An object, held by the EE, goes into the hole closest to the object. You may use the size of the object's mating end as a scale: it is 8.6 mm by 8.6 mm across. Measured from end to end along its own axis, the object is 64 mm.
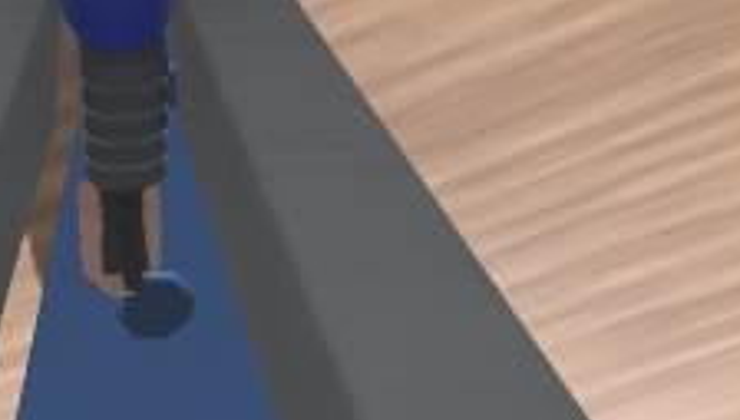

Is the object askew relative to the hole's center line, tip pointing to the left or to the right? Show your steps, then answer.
Tip at (120, 280)
30 mm back along its center line: (116, 89)
If it were straight, that would be at (74, 98)
The difference has a component of 43.6 px to the right
At about 10.3 px/mm, that's 43.6 / 10.3 = 4.2 mm
Its tail end leans asin(4.2 / 30) = 8° that way, so its tip points to the left
Final answer: left

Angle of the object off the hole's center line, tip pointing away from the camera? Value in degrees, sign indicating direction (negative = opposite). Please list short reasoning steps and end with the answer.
If it were straight, the object would be seen about 36° from end-on
It's seen about 37° from end-on
Its tail end leans 37 - 36 = 1° further from the camera, so its tip points nearer to the camera
Final answer: -1

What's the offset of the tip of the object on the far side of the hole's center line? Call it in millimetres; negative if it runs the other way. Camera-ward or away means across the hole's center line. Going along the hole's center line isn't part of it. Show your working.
Tip at (120, 280), hole at (154, 304)
Gap along the axis ≈ 8.5 mm
Pushed straight in, it lands at (130, 321)
Its miss has a component of 11.1 px nearer to the camera
Scale that way ≈ 7.07 px/mm
Offset = 11.1 / 7.07 = 1.6 mm
Final answer: -1.6
